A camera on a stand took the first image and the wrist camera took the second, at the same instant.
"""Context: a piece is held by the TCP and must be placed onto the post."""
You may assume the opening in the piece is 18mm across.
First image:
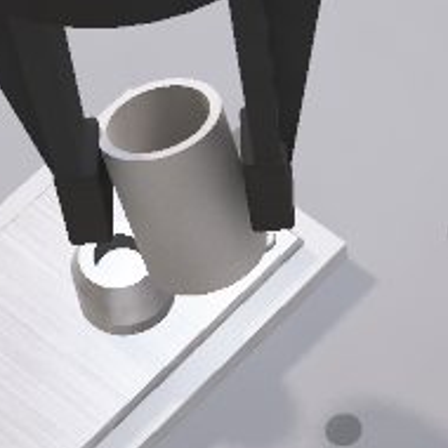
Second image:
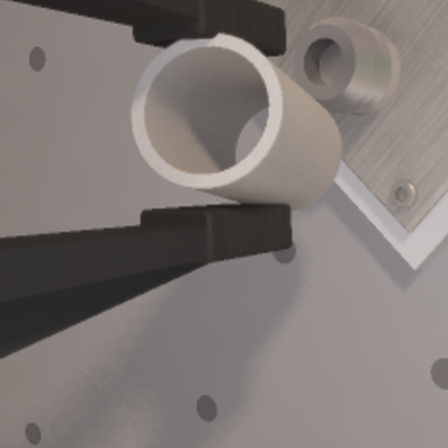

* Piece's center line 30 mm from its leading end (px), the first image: [159, 121]
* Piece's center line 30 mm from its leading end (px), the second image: [208, 111]
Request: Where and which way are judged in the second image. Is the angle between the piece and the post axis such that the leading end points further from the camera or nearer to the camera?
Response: Further
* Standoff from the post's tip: 5.8 mm
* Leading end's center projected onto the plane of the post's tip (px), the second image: [302, 153]
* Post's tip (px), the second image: [323, 62]
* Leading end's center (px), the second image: [283, 152]
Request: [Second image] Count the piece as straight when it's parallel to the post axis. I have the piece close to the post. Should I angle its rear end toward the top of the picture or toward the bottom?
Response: Bottom
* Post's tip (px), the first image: [117, 254]
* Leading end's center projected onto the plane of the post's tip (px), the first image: [210, 272]
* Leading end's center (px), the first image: [207, 254]
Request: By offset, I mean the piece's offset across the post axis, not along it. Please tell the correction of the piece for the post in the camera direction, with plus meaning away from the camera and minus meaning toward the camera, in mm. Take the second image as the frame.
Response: -2.5 mm
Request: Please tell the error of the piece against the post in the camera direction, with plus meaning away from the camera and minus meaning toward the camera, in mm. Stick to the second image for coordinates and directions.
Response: +2.5 mm
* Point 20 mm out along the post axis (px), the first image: [102, 192]
